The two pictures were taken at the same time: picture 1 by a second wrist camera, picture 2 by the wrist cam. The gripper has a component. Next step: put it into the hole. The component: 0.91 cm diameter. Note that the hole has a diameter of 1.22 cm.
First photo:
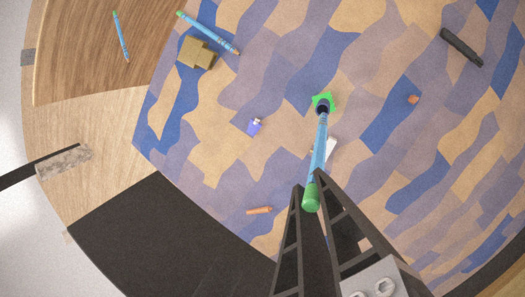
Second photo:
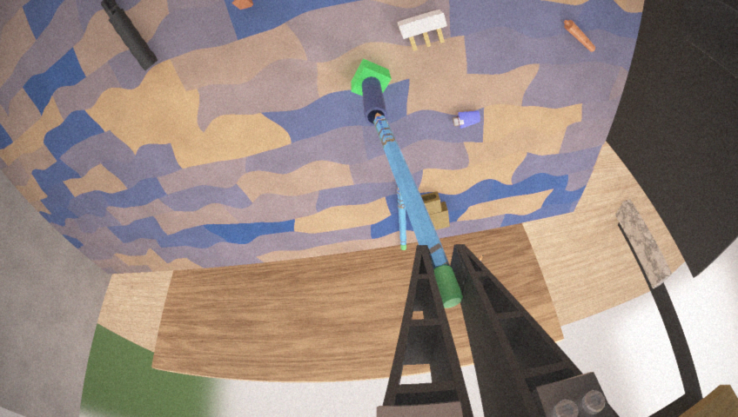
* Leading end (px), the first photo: (324, 112)
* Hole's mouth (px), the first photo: (322, 110)
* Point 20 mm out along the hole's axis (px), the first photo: (321, 113)
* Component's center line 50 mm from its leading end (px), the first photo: (322, 130)
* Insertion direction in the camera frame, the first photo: [0.29, -0.29, 0.91]
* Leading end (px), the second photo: (376, 113)
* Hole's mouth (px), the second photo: (376, 116)
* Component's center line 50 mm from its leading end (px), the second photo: (393, 151)
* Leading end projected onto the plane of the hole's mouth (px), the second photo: (376, 113)
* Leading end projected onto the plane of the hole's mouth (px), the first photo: (324, 112)
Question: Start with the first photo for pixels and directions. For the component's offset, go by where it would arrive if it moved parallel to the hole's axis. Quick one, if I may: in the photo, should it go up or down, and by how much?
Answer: Up, 2.5 mm
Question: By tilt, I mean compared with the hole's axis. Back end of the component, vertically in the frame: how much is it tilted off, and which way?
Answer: 8°, down
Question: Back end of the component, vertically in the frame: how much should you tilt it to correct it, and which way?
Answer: 8°, up
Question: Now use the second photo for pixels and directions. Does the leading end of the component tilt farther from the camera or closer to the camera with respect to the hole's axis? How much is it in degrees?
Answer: Farther, 5°
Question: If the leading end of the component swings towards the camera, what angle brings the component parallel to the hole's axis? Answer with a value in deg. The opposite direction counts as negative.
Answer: 5
